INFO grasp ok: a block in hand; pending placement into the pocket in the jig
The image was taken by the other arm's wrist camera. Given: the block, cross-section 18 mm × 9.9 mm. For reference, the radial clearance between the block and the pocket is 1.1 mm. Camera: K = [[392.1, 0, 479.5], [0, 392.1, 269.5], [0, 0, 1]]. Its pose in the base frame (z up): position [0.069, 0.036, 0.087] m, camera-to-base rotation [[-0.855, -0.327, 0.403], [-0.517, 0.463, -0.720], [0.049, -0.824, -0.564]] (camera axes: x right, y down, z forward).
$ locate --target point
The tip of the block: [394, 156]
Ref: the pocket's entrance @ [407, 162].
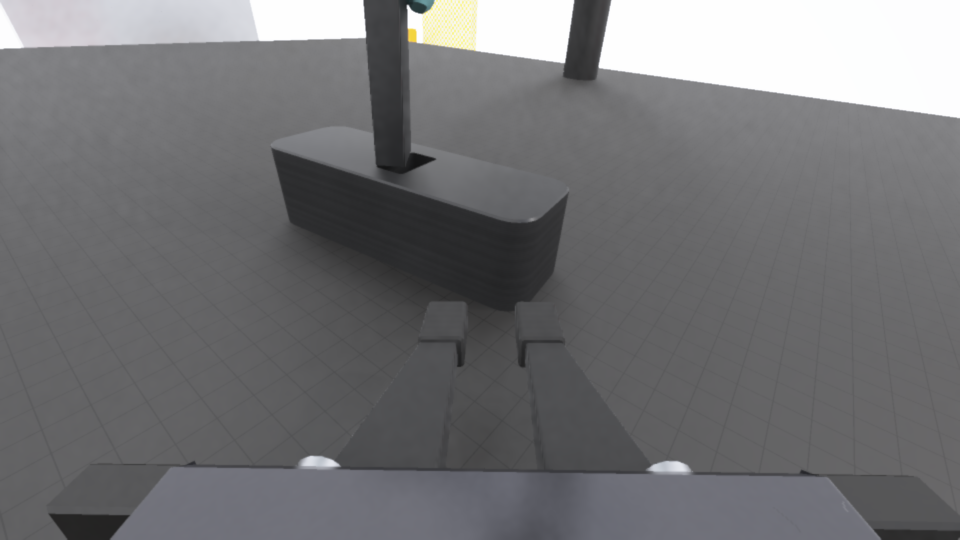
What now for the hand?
Roll the block 32.4 deg clockwise, as seen from its rear end. Move the block 4.4 mm right and 4.2 mm closer to the camera. Then push it straight in.
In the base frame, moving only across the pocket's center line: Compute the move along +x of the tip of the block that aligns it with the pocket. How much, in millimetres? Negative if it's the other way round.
-6.1
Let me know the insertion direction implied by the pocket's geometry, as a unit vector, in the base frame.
[0.00, 0.00, -1.00]
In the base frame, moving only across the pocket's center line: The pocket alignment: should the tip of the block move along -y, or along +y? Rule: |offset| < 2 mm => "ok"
ok
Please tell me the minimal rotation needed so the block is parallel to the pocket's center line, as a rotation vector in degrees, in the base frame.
[0, 2, 0]
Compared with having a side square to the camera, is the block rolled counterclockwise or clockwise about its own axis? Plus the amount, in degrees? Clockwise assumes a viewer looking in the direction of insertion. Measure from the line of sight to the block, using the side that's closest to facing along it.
9.8 deg clockwise
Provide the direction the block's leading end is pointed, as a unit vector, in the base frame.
[0.04, 0.00, -1.00]
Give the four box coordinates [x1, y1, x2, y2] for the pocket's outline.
[374, 151, 438, 174]
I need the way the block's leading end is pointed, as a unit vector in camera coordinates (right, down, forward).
[-0.08, 0.81, 0.58]
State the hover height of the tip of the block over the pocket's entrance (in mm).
0.6
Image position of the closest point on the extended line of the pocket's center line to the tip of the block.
[407, 160]
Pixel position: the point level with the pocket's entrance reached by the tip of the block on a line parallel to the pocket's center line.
[394, 158]
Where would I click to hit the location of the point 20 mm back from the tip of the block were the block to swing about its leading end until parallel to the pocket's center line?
[389, 96]
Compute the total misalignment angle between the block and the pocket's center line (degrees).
2.0
